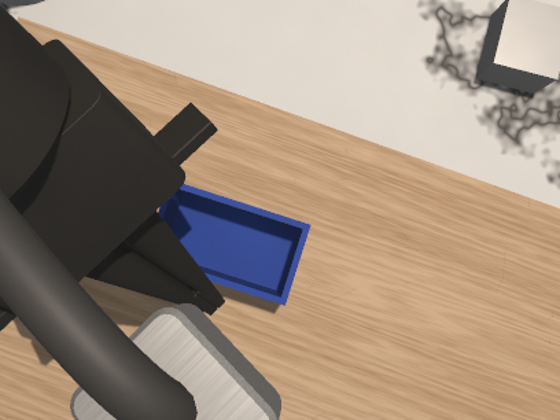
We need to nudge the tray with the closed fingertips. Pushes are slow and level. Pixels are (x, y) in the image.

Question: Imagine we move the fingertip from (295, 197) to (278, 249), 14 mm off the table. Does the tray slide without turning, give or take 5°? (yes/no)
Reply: no
